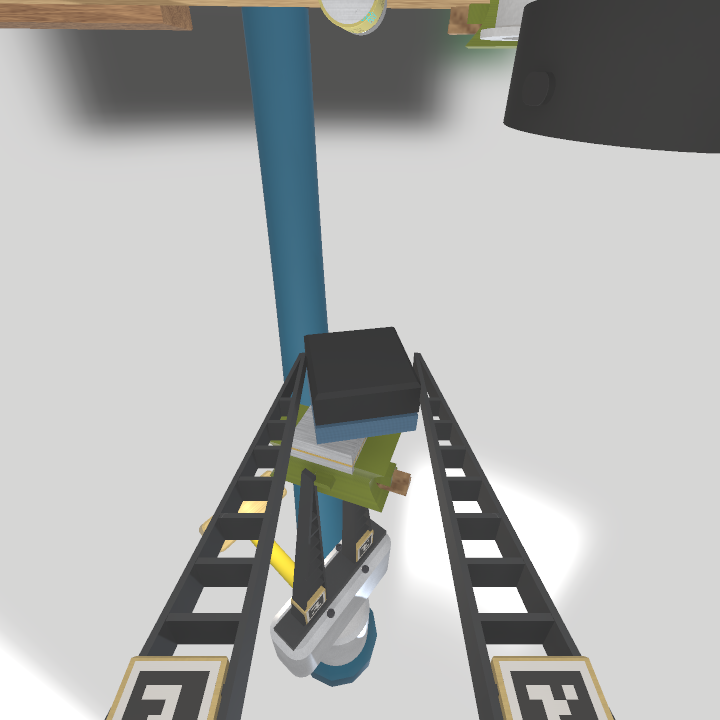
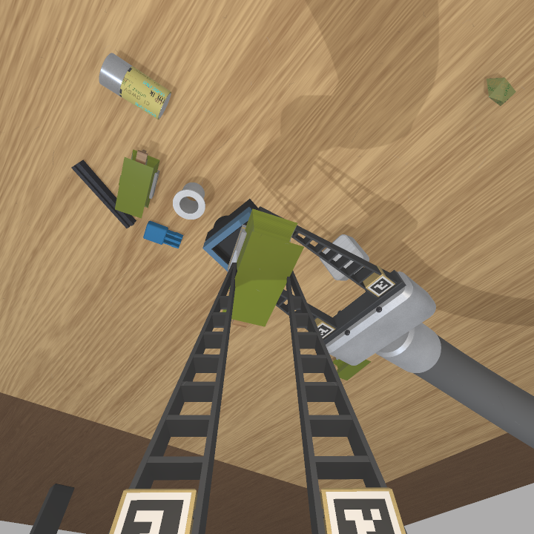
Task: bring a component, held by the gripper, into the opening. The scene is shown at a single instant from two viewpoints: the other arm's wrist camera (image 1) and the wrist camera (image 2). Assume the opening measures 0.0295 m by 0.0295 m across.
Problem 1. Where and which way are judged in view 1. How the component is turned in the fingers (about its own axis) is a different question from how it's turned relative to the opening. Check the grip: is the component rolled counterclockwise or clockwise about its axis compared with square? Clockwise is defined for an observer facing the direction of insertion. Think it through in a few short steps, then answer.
Across its leading end, its midline runs from x=303, y=415 to x=362, y=431
Square in the fingers, that would run from x=309, y=409 to x=357, y=438
So it's rolled about 19° clockwise
Answer: Clockwise

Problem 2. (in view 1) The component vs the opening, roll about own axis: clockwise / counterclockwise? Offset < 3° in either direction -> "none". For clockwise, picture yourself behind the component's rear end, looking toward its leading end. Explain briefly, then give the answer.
Across its leading end, its midline runs from x=303, y=415 to x=362, y=431
Matched to the opening, that would run from x=300, y=427 to x=364, y=419
So it's rolled about 31° counterclockwise
Answer: Counterclockwise

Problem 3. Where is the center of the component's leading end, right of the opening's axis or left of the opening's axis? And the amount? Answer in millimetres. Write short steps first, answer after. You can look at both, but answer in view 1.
Leading end at x=332, y=423, opening at x=357, y=402
Gap along the axis ≈ 10.7 mm
Pushed straight in, it lands at x=332, y=405
Its miss has a component of 25.7 px left
Scale that way ≈ 2.43 px/mm
Offset = 25.7 / 2.43 = 10.6 mm
Answer: 10.6 mm left

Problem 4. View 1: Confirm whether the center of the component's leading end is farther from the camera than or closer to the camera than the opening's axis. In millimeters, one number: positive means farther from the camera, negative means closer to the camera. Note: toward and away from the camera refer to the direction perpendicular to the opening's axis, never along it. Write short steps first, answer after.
View 1: leading end at x=332, y=423, opening at x=357, y=402
View 2: leading end at x=258, y=251, opening at x=245, y=251
Let g be the gap along the axis, d the offset away from view 1's camera, and s the offset to the right in view 1
s ≈ -10.6 mm
In view 1 it looks 9.2 mm out along the axis: 0.71 g - 0.7 d - 0.03 s = 9.2
In view 2 it looks 7.6 mm across the axis (right is positive): -0.81 d - 0.58 s = 7.6
Solving: g = 10.7 mm, d = -1.8 mm
Answer: -1.8

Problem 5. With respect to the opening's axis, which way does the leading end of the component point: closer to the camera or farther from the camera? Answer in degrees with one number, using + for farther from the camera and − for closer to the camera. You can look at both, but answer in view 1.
2

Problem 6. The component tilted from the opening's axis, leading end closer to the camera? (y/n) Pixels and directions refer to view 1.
No

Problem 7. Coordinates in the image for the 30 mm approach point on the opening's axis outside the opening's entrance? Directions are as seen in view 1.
x=356, y=449

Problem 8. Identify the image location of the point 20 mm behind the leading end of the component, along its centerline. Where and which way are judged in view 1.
x=333, y=454

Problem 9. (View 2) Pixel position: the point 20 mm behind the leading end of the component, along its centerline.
x=259, y=270

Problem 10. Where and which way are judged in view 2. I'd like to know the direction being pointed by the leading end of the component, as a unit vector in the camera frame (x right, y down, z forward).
[-0.04, -0.56, 0.83]

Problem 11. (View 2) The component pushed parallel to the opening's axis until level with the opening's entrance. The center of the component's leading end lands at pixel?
x=258, y=242
